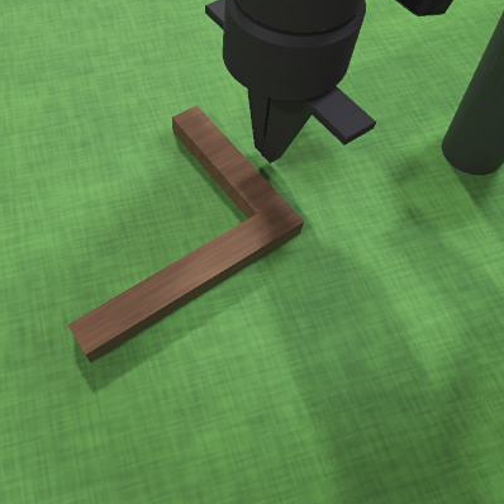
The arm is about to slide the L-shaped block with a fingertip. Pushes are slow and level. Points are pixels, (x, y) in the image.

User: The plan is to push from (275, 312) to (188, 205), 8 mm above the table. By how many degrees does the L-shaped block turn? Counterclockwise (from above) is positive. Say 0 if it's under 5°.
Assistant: 0
